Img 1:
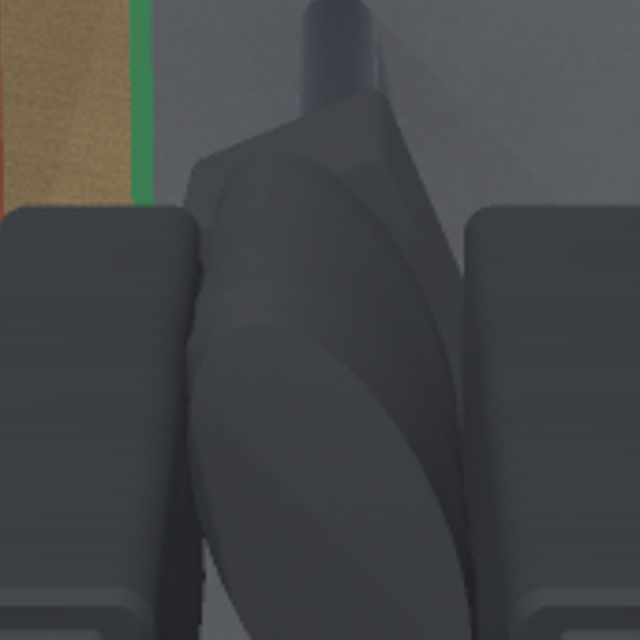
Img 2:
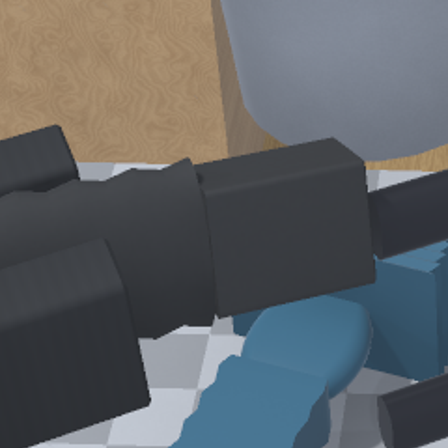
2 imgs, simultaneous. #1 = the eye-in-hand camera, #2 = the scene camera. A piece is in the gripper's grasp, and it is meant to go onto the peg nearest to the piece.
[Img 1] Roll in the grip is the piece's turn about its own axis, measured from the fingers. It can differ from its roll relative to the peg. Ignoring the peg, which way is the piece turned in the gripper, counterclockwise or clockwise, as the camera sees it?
It's turned counterclockwise in the gripper.

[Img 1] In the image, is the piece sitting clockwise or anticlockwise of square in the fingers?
anticlockwise

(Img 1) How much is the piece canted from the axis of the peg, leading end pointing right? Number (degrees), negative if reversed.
0

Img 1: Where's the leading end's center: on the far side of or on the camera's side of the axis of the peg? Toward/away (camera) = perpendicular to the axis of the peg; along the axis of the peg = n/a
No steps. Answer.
Camera's side

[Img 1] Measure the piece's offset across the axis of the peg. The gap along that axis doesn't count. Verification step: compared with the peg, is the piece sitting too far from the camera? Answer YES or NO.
NO

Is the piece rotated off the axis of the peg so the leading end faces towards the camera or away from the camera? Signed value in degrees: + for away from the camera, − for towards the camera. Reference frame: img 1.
5

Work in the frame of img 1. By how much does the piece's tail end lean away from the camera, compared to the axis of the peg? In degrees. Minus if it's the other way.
-5

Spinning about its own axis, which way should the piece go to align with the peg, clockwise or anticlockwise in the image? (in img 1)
It should go clockwise.

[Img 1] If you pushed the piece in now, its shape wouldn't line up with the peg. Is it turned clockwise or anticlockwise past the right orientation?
It's turned anticlockwise past it.
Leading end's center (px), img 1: [338, 251]
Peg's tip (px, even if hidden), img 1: [338, 301]
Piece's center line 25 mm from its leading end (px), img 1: [335, 361]
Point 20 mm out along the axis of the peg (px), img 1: [339, 422]
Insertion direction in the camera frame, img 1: [0.00, -0.23, 0.97]
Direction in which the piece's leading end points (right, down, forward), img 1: [0.01, -0.14, 0.99]
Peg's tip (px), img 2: [373, 226]
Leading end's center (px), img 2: [355, 208]
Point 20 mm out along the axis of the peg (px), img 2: [232, 269]
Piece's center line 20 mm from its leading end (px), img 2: [210, 239]
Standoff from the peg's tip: 2.4 mm
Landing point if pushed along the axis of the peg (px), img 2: [372, 203]
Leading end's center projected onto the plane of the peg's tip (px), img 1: [338, 238]

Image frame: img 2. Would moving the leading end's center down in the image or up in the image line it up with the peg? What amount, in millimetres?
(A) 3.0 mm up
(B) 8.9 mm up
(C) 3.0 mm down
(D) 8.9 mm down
C

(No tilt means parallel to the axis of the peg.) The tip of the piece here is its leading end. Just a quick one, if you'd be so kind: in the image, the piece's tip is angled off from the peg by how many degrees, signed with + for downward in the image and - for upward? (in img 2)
+4°
